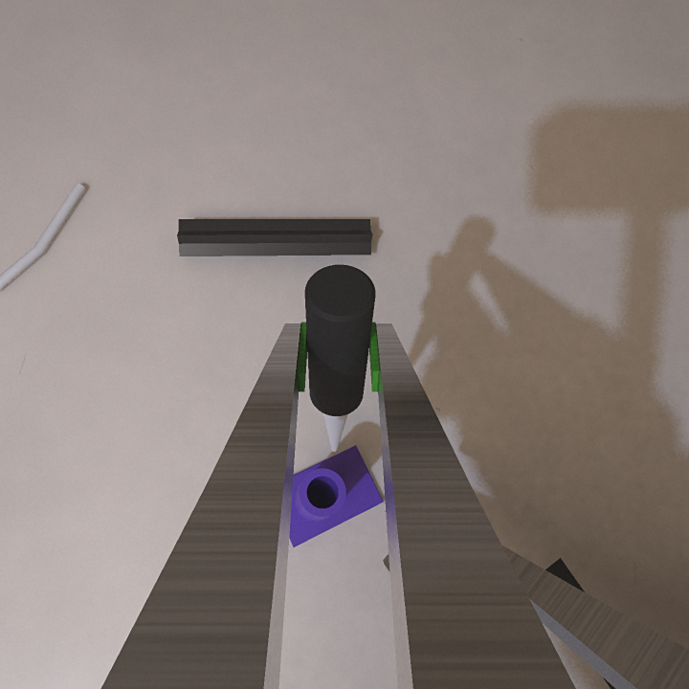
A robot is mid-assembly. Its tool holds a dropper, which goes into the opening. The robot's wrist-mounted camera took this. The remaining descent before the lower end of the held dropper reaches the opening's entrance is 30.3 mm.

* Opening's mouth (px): [322, 492]
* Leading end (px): [334, 449]
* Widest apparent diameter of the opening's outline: 33 px
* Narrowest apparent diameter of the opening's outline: 32 px
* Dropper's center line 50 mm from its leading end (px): [336, 386]
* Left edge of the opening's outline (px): [306, 492]
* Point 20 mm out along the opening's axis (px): [327, 487]
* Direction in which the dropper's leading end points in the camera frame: [-0.02, 0.52, 0.86]
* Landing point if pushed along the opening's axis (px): [326, 460]

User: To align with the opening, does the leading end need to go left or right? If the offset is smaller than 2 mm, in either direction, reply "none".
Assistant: none

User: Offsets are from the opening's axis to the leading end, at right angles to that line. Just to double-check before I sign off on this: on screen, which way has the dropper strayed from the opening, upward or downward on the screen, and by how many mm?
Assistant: Upward, 13 mm

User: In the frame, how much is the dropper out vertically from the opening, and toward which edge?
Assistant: 13 mm, toward the top edge

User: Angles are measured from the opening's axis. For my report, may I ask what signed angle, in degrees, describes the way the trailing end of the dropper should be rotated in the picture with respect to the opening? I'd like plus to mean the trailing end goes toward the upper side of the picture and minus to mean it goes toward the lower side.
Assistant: -12.4°

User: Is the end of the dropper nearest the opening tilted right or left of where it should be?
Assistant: right

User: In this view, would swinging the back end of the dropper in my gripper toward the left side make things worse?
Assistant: Yes

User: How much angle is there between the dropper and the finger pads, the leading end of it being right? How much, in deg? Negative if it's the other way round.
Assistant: -1.1
